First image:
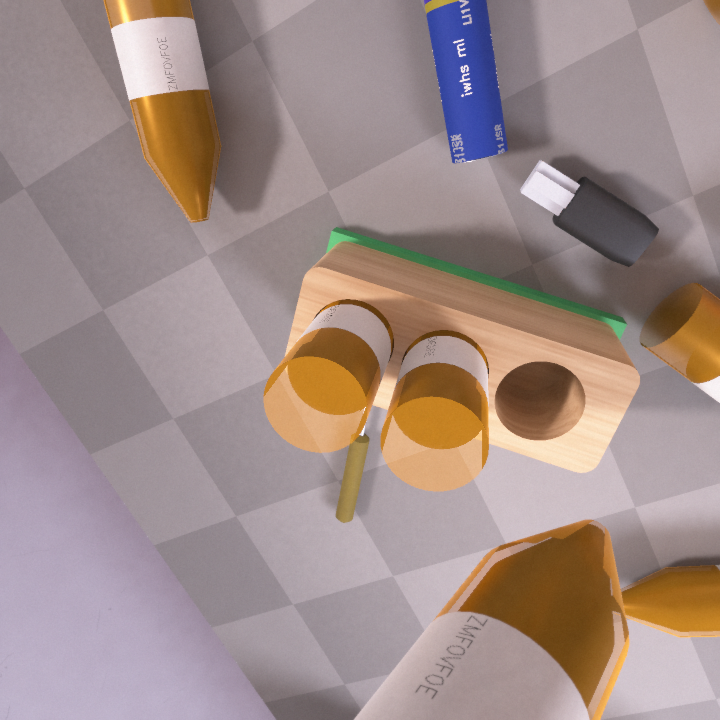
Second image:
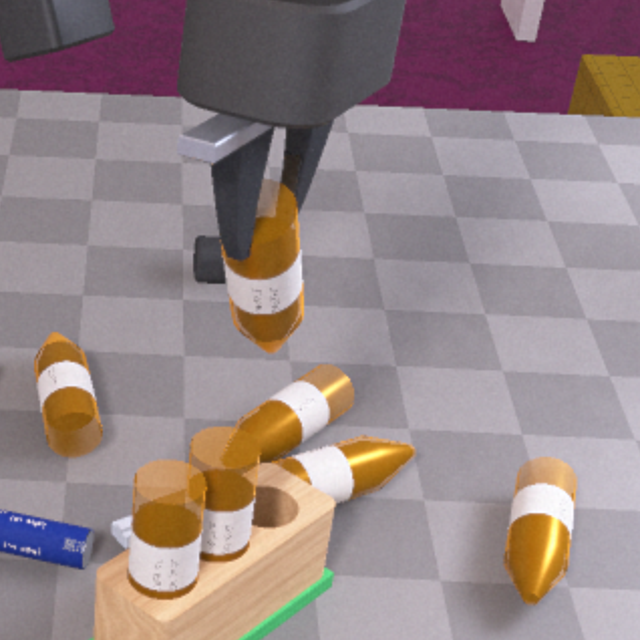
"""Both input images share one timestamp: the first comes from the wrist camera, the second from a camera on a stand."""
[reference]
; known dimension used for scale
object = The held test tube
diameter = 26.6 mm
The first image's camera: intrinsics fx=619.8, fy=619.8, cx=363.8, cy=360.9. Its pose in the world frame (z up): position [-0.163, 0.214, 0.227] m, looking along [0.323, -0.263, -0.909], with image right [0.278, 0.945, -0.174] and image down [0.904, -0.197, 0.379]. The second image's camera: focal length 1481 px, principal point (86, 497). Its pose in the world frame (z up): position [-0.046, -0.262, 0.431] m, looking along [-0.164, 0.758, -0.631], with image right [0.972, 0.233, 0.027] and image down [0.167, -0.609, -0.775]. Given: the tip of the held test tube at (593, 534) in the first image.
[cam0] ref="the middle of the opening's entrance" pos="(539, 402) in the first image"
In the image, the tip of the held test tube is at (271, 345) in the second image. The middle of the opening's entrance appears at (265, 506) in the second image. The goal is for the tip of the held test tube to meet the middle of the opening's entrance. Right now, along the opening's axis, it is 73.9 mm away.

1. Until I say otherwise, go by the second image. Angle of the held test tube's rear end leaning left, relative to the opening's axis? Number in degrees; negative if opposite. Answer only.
+7

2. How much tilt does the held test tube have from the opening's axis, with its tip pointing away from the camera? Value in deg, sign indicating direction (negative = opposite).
+26

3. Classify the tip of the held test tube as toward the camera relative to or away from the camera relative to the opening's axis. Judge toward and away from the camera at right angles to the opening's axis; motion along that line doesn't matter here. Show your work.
The second image: tip at (271, 345), opening at (265, 506)
The first image: tip at (593, 534), opening at (539, 402)
Let g be the gap along the axis, d the offset away from the second image's camera, and s the offset to the right in the second image
s ≈ -5.7 mm
In the second image it looks 61.1 mm out along the axis: 0.78 g + 0.63 d = 61.1
In the first image it looks 5.4 mm across the axis (right is positive): 1.0 d + 0.08 s = 5.4
Solving: g = 73.6 mm, d = 5.9 mm
=> Away

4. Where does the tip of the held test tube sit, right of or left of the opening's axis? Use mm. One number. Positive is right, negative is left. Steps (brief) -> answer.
Tip at (271, 345), opening at (265, 506)
Gap along the axis ≈ 73.9 mm
Pushed straight in, it lands at (252, 495)
Its miss has a component of 14.0 px left
Scale that way ≈ 2.45 px/mm
Offset = 14.0 / 2.45 = 5.7 mm
=> -5.7
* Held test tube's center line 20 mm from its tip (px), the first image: (555, 597)
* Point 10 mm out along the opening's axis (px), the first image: (542, 416)
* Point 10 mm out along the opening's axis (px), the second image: (267, 487)
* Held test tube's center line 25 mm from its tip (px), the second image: (267, 309)
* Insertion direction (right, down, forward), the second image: [-0.03, 0.78, 0.63]
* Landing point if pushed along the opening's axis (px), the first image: (554, 381)
